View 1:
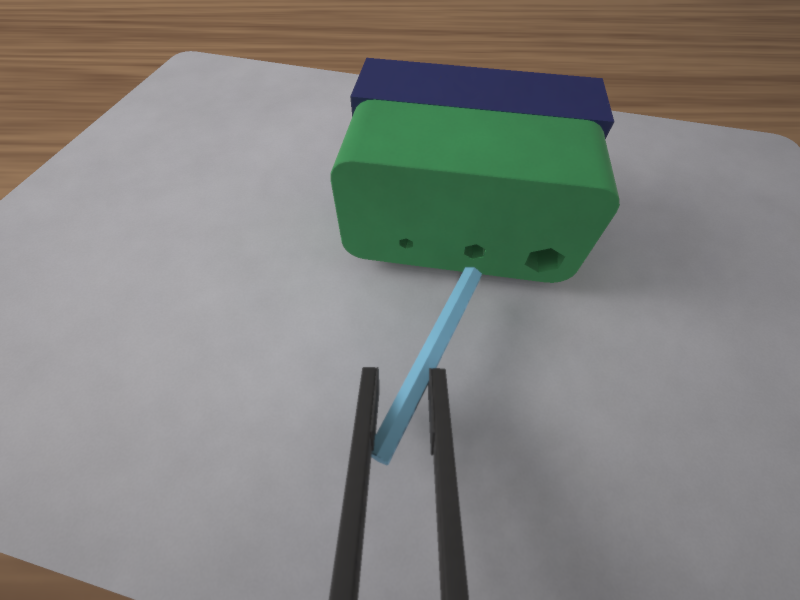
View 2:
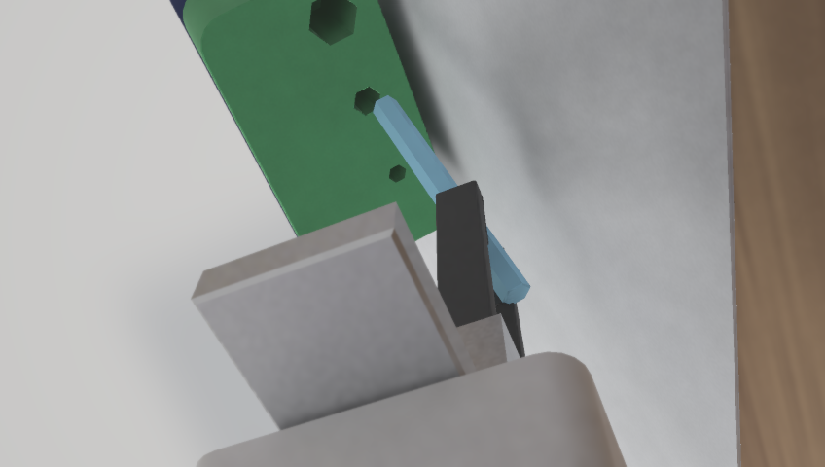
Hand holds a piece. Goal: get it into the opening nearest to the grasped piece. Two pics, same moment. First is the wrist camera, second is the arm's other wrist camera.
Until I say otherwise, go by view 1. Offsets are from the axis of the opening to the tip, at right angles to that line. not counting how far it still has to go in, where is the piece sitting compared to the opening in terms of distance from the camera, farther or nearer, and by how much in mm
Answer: farther, 2.5 mm
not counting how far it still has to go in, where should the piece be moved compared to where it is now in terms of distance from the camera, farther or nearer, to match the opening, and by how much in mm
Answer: nearer, 2.5 mm
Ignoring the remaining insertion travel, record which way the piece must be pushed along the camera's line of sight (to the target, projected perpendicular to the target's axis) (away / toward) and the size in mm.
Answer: Toward, 2.5 mm
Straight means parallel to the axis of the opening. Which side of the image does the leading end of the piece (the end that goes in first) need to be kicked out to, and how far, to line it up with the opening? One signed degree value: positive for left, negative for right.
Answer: 18°
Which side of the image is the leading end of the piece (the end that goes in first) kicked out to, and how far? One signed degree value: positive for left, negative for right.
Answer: -18°
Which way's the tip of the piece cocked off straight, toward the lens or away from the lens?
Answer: Away
